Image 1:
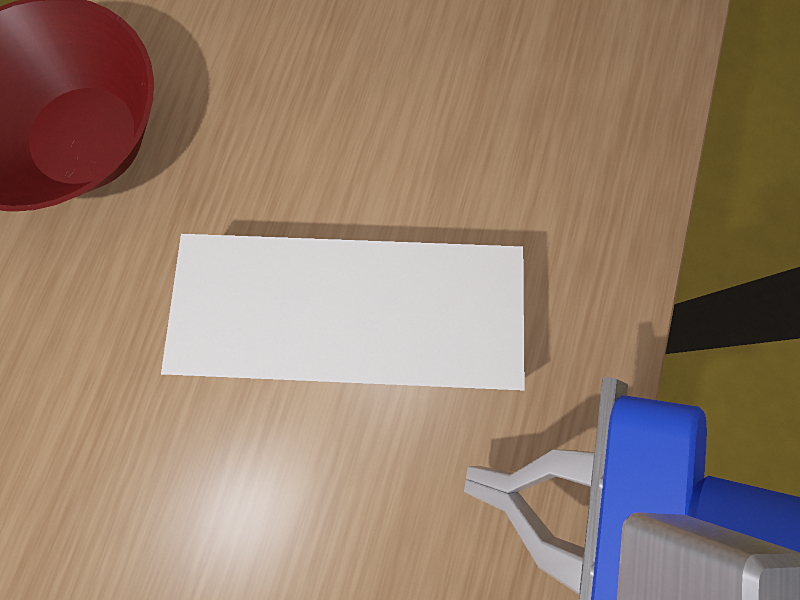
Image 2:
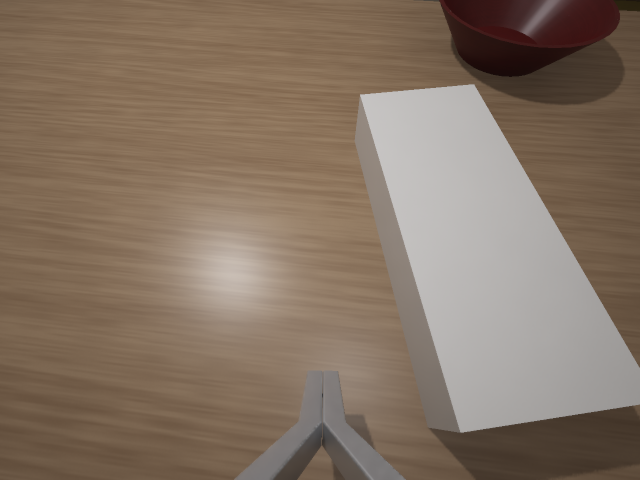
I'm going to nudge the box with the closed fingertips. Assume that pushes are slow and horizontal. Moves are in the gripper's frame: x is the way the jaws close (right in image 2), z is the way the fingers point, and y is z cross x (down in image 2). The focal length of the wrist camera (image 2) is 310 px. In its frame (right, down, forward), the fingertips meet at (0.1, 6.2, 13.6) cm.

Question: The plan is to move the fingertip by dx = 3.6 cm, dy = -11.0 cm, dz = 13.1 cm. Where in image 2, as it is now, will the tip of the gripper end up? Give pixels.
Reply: (376, 115)

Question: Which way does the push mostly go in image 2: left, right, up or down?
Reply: up

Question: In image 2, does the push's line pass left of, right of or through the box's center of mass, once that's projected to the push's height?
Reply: Left of it

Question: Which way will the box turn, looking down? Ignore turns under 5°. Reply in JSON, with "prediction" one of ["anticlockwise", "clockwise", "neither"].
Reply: {"prediction": "clockwise"}

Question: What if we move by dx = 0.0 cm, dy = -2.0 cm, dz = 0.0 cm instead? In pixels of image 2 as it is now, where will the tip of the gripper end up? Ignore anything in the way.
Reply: (323, 344)

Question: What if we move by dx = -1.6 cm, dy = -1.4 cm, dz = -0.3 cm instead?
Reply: (283, 361)
